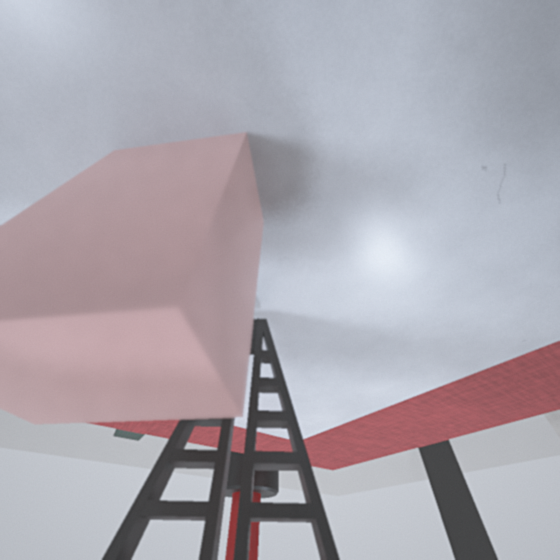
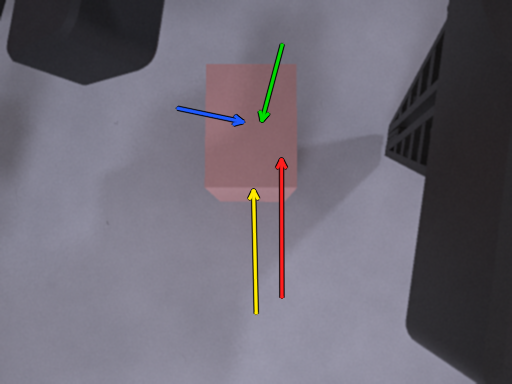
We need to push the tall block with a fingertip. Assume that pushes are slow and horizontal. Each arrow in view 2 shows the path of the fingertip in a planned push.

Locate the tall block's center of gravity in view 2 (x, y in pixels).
[251, 144]
